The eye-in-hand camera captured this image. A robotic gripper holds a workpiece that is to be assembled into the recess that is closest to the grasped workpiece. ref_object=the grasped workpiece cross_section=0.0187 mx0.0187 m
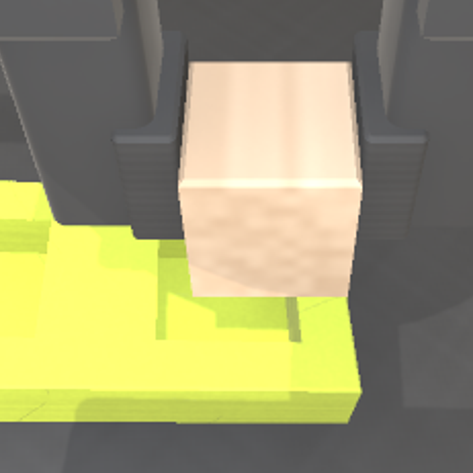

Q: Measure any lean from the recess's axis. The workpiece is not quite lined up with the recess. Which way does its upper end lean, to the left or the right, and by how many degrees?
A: To the left, 8°
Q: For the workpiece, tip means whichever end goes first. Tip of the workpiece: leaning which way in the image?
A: Right
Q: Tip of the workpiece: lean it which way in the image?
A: Left
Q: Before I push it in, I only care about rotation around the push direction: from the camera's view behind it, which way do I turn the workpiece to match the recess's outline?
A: Counterclockwise
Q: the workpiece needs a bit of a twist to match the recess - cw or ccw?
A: ccw
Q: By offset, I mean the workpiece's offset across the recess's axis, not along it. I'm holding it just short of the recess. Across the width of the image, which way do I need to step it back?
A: To the left.
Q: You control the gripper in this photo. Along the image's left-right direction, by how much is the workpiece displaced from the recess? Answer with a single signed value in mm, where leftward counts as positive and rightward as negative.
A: -4.5 mm
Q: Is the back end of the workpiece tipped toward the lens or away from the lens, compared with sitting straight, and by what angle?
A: Toward the lens, 5°
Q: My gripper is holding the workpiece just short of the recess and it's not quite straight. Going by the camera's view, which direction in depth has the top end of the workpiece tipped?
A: Toward the camera
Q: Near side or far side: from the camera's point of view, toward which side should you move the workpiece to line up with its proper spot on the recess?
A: Far side
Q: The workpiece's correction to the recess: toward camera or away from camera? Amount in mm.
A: Away from camera, 1.6 mm.
